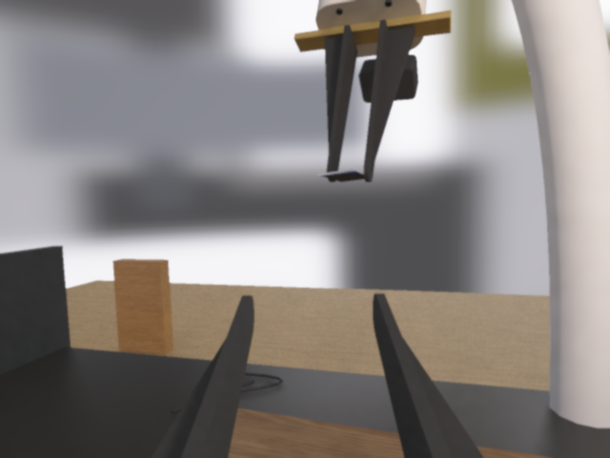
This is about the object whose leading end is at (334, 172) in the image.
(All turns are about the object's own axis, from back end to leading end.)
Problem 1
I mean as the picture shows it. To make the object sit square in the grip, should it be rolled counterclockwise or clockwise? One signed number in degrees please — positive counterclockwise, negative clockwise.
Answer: -7
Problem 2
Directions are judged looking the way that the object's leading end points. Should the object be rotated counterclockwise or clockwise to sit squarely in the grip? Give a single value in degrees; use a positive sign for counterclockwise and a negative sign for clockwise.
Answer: 7
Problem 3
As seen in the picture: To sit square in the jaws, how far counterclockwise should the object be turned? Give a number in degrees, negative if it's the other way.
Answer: -7
